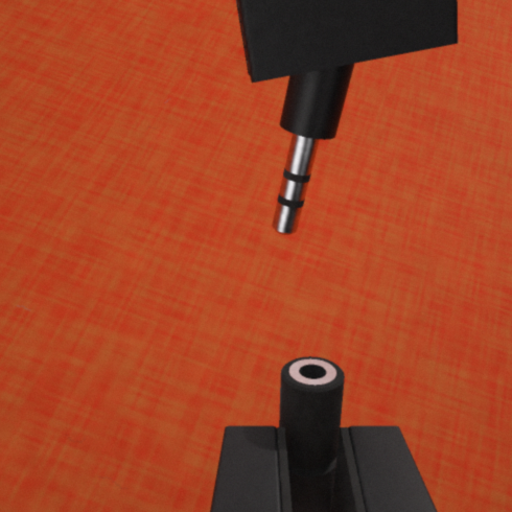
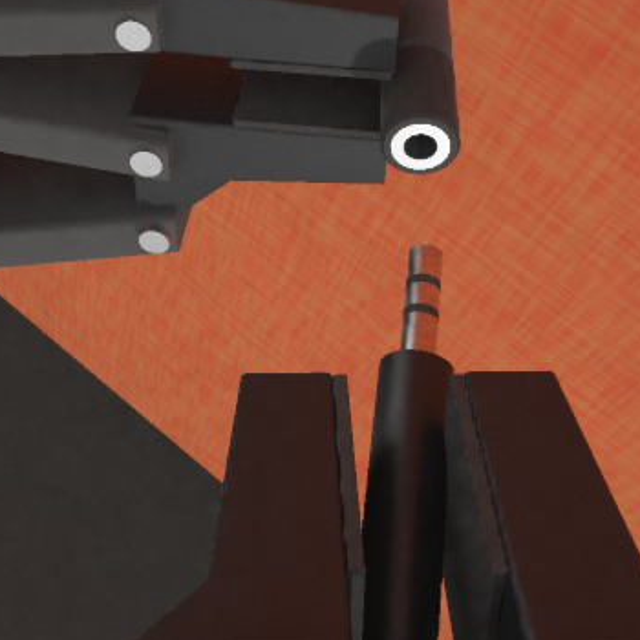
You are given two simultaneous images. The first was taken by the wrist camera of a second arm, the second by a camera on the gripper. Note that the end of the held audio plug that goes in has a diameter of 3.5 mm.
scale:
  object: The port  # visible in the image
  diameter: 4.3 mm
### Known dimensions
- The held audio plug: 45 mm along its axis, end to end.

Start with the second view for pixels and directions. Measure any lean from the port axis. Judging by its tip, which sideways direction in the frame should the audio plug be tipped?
Left
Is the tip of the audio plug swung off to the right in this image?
Yes.
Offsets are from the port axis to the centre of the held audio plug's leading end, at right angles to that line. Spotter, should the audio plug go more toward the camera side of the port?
No
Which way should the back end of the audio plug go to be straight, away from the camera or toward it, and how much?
Toward the camera, 10 degrees.
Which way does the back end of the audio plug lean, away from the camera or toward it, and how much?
Away from the camera, 10 degrees.
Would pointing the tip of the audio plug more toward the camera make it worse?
Yes
